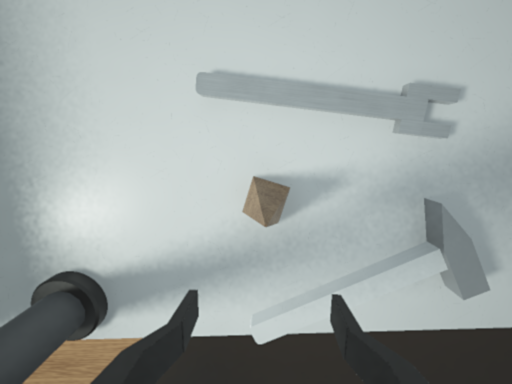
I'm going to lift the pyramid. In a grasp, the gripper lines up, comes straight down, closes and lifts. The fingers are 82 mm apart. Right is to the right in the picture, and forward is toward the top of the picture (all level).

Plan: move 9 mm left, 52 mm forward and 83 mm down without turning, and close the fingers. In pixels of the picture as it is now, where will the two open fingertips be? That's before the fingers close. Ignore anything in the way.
(211, 196) and (300, 197)

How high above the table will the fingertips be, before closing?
67 mm

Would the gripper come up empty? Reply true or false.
true

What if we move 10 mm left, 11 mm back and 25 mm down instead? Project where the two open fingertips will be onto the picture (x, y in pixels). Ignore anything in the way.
(195, 294) and (307, 298)

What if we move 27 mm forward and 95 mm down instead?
(223, 218) and (307, 220)

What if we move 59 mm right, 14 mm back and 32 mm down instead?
(288, 294) and (398, 298)

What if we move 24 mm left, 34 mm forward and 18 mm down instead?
(168, 240) and (289, 243)
